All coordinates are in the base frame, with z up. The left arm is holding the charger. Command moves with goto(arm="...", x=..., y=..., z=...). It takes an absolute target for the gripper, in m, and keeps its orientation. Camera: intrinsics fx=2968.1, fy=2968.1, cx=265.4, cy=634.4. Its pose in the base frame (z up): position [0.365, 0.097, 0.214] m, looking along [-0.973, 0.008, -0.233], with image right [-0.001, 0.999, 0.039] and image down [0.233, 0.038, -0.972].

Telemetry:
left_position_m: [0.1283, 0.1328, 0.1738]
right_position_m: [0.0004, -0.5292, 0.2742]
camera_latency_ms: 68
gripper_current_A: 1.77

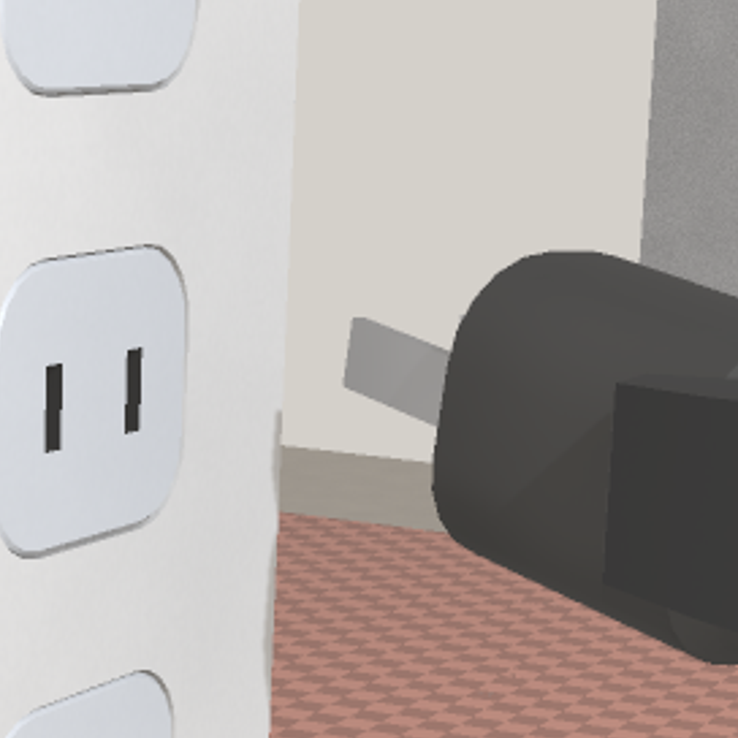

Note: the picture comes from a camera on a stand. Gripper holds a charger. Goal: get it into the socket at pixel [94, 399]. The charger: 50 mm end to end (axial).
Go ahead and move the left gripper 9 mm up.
goto(arm="left", x=0.1283, y=0.1328, z=0.1828)
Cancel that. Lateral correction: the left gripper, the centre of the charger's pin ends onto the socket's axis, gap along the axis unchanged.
goto(arm="left", x=0.1541, y=0.1186, z=0.1711)
